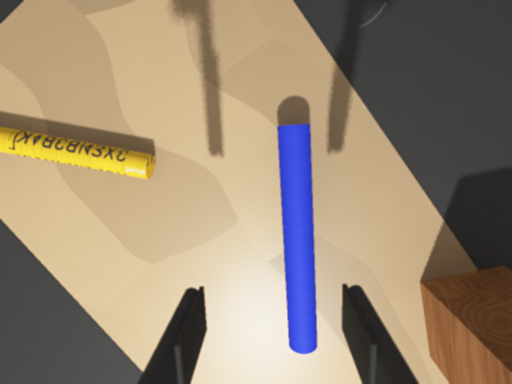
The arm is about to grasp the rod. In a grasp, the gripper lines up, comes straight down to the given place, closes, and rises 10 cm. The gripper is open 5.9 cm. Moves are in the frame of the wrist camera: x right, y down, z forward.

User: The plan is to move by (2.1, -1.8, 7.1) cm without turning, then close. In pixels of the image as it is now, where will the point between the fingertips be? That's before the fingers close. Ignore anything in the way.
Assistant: (298, 240)

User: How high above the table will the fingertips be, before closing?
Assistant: 0.8 cm

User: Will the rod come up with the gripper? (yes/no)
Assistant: yes

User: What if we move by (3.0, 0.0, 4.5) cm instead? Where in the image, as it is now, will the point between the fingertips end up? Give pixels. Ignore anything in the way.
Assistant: (320, 278)

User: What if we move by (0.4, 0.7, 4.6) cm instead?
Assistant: (275, 289)

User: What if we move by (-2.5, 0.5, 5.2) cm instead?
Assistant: (227, 283)

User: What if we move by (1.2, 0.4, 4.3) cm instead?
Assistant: (289, 287)

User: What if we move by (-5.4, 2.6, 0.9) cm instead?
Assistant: (155, 355)

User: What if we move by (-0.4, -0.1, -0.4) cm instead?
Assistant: (264, 307)

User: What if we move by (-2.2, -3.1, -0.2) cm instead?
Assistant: (223, 235)
